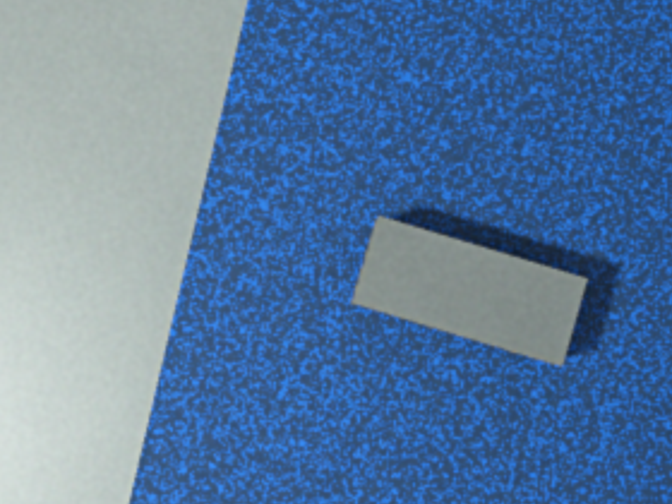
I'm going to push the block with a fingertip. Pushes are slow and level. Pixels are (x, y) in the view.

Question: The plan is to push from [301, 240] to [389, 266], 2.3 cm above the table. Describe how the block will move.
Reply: It slides along with almost no turn.
